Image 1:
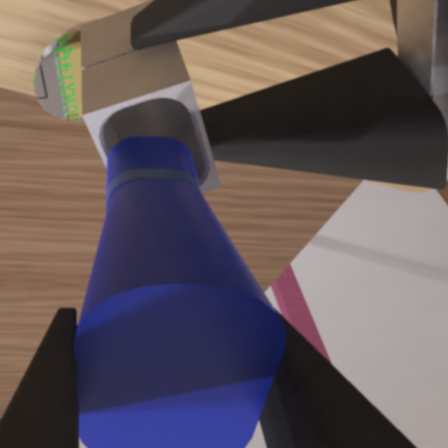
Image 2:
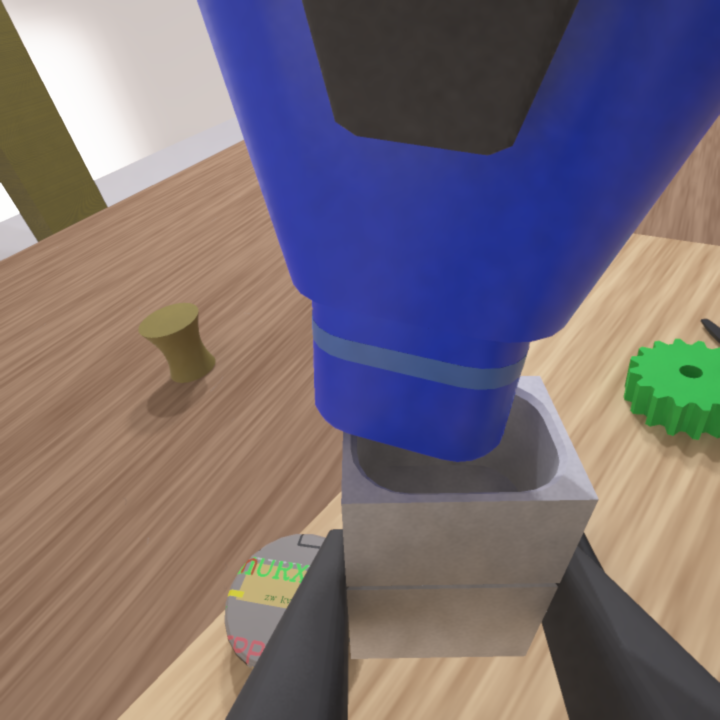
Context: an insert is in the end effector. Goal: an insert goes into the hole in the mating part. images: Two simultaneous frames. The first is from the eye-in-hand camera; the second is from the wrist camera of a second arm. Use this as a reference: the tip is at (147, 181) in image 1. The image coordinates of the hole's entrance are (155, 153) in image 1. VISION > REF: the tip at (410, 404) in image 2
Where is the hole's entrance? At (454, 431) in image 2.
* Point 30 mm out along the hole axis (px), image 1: (173, 240)
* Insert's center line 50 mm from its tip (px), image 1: (165, 350)
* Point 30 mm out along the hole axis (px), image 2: (478, 265)
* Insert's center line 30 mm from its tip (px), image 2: (432, 234)
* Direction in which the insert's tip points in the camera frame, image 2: [-0.04, 0.81, 0.59]
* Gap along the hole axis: 1.9 mm
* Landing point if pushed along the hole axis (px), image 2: (409, 412)
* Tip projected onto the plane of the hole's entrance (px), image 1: (146, 176)

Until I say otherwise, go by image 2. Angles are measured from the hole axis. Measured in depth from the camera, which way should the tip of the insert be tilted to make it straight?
Away from the camera

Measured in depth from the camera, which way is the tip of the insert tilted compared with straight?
Toward the camera

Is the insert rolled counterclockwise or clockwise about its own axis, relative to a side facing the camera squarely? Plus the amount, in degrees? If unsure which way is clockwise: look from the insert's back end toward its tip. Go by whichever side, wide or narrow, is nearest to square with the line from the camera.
Clockwise, 10 degrees

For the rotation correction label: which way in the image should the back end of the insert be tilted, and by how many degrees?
Left, 3°

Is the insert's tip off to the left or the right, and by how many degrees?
The left, 3°

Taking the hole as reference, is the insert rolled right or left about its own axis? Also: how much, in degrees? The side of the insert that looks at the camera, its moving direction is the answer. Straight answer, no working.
Left, 20 degrees

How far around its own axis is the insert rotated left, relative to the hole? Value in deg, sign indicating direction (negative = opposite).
20

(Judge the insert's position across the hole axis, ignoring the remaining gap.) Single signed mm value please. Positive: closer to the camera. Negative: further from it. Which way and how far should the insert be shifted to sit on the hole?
3.2

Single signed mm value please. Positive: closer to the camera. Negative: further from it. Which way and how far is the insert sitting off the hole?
-3.2

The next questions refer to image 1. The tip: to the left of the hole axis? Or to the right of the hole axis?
Left

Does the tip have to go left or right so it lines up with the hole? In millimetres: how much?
Right, 3.6 mm
